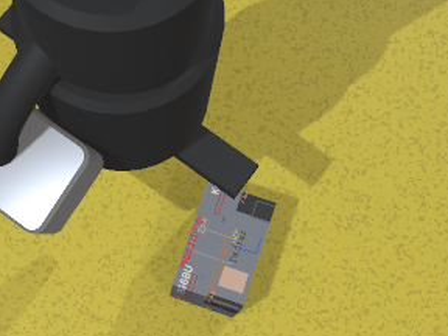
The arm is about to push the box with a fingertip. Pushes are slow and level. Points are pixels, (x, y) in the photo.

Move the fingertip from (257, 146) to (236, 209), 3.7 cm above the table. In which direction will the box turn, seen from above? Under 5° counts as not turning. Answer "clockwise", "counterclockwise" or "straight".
straight
